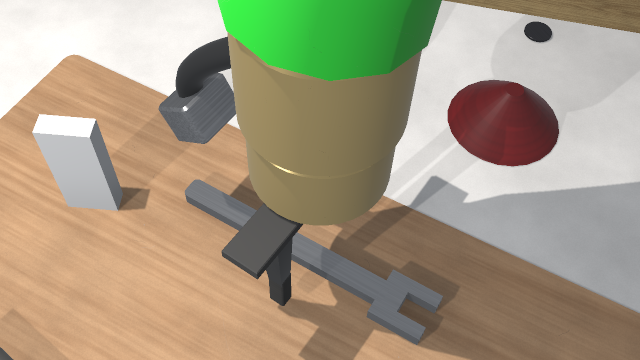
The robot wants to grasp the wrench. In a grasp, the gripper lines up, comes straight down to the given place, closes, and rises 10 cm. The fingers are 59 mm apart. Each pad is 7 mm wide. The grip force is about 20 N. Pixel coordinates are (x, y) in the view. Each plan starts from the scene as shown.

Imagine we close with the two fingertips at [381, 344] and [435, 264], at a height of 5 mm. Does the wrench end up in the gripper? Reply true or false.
true

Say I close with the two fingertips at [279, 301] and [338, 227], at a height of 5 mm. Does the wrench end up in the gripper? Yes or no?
Yes

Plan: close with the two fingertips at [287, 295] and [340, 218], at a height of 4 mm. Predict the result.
It's held firmly, and lifts cleanly.
